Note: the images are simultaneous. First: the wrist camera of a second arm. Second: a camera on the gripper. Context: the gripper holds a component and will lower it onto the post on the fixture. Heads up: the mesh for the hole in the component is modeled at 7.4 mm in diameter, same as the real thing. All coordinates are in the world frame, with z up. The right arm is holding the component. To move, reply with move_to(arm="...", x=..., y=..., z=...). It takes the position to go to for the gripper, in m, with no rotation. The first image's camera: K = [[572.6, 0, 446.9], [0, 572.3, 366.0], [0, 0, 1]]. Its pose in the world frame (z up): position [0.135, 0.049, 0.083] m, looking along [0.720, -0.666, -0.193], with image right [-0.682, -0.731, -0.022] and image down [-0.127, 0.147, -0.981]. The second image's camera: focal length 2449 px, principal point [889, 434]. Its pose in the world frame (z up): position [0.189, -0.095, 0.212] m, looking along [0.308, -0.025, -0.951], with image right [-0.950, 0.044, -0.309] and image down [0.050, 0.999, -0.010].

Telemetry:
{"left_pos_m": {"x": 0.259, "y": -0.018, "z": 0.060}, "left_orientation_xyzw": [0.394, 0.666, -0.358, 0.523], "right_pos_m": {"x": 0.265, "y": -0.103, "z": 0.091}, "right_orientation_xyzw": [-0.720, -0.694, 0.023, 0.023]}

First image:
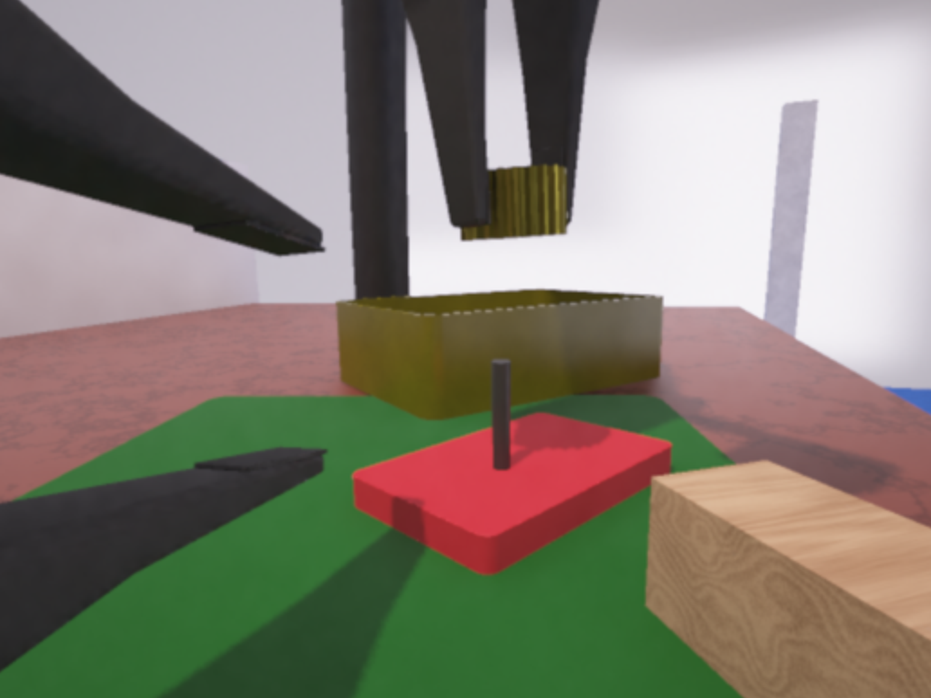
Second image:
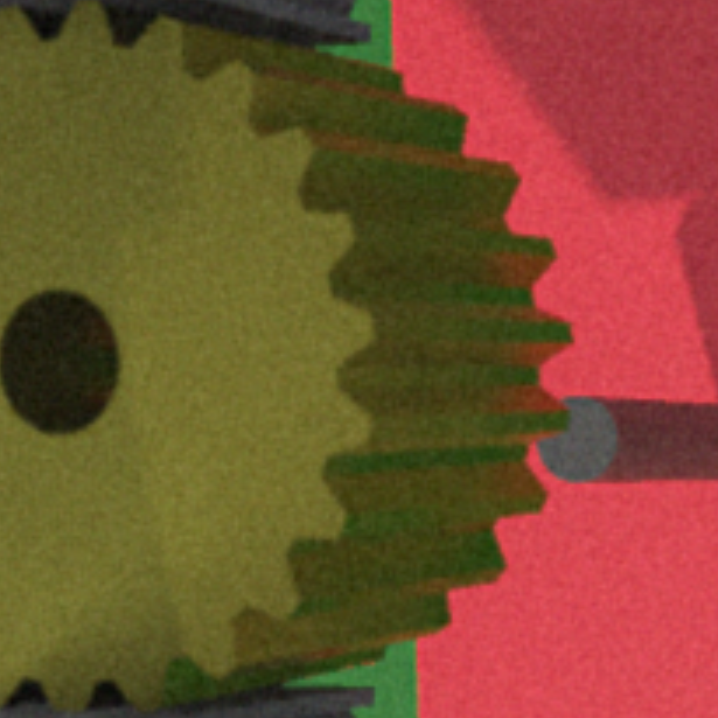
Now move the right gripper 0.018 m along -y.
move_to(arm="right", x=0.265, y=-0.121, z=0.091)
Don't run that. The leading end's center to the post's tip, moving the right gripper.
move_to(arm="right", x=0.267, y=-0.099, z=0.049)
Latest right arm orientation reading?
[-0.720, -0.694, 0.023, 0.023]
